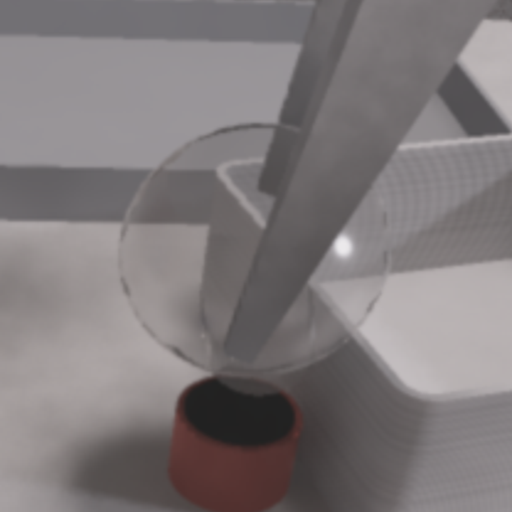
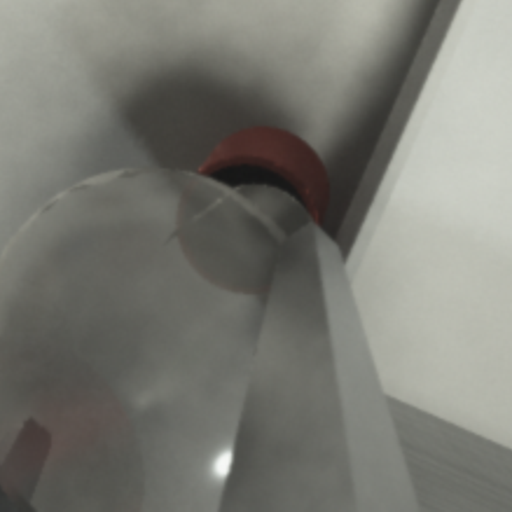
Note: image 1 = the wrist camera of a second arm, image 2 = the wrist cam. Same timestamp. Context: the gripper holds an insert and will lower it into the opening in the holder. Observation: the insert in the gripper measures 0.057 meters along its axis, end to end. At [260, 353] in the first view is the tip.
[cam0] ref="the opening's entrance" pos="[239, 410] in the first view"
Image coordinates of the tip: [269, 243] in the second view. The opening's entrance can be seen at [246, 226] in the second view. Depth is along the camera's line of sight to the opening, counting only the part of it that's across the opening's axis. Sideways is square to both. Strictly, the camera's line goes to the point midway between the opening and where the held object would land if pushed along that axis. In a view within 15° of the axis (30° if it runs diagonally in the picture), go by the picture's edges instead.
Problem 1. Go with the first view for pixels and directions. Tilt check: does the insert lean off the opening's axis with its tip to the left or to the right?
right
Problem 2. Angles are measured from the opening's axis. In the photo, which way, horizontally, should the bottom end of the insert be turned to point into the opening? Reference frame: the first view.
Left
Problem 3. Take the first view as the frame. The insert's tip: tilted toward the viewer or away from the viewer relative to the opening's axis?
away
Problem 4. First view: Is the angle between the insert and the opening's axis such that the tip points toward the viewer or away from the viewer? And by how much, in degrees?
19 degrees away
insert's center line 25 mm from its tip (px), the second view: [192, 312]
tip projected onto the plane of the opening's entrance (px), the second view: [280, 216]
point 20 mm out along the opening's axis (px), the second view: [223, 271]
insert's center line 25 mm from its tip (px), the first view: [255, 284]
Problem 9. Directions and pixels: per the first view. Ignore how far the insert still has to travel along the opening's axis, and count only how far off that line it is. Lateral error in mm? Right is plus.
2.7 mm
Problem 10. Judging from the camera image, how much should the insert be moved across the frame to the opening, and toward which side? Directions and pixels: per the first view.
2.7 mm toward the left
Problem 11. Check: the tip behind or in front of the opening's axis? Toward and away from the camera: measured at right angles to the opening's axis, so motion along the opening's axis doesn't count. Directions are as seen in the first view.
behind
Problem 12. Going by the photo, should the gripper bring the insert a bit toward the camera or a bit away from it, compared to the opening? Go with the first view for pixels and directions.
A bit toward the camera, 7.1 mm.
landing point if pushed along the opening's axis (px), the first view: [253, 395]
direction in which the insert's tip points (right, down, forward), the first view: [0.19, 0.55, 0.82]
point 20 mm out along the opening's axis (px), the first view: [251, 342]
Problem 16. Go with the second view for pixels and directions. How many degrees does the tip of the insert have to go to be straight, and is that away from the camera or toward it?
13°, away from the camera
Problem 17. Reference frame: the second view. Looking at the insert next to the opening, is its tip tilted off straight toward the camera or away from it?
Its tip is tilted off toward the camera.
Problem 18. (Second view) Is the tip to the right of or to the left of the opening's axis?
right
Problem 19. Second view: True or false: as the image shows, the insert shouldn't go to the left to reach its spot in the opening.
False
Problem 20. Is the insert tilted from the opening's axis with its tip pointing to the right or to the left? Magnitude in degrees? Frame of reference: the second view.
17 degrees right
